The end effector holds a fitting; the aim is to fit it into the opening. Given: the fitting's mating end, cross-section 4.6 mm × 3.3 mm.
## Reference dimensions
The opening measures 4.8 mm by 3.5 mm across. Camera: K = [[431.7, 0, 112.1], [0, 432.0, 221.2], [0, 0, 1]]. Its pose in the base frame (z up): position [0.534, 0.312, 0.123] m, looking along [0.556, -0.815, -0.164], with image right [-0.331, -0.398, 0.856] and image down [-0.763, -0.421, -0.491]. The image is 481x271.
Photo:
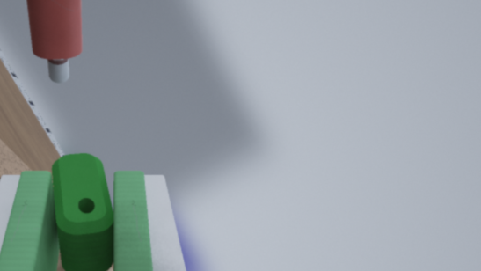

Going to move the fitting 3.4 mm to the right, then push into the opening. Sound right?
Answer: Yes. It's already straight, so go ahead.

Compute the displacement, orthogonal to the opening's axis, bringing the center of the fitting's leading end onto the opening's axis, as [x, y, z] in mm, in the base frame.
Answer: [-0.6, -1.5, 3.0]

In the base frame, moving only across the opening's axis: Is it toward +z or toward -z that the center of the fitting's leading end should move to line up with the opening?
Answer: +z

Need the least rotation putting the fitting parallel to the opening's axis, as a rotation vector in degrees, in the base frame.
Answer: [0, 1, -2]

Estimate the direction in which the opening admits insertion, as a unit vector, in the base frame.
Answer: [-0.13, -0.87, -0.47]

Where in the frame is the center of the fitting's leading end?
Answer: (59, 76)

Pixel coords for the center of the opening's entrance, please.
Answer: (86, 205)

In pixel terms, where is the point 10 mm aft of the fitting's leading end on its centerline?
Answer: (54, 12)

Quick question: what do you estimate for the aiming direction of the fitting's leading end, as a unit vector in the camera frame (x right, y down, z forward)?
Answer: [-0.03, 0.68, 0.74]

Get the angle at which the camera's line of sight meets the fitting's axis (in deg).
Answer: 61

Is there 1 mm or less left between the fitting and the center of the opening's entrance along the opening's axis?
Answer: No

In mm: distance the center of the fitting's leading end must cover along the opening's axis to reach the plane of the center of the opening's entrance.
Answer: 29.4 mm

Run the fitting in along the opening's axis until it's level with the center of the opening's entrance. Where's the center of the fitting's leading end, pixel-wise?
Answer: (70, 207)
